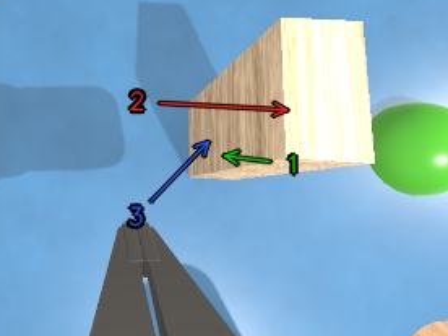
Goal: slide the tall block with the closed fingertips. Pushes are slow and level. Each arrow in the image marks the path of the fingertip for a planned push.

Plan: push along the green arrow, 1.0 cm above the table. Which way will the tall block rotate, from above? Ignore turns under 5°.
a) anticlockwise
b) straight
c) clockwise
c
